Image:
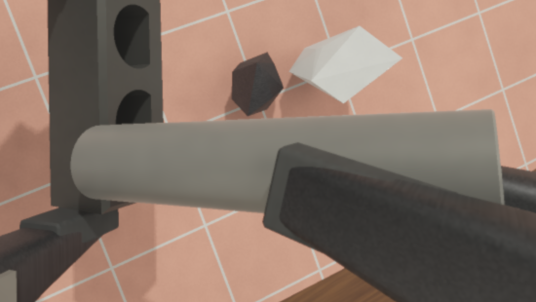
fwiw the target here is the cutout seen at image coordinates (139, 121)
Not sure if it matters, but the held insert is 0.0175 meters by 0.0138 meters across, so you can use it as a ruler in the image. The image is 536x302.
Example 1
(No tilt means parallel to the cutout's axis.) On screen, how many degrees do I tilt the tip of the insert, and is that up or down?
2.1°, up
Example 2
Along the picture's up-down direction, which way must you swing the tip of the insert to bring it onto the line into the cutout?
Upward
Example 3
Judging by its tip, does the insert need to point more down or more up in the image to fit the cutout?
up
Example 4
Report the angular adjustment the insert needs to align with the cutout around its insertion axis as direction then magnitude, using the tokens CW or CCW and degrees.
CW 26.0
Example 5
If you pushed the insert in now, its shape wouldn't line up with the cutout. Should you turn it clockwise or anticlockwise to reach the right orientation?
Turn it clockwise.
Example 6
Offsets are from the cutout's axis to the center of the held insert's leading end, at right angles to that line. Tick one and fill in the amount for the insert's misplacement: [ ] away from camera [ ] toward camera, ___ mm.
Toward camera, 13.7 mm
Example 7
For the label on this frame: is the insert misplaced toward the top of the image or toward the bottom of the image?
Bottom
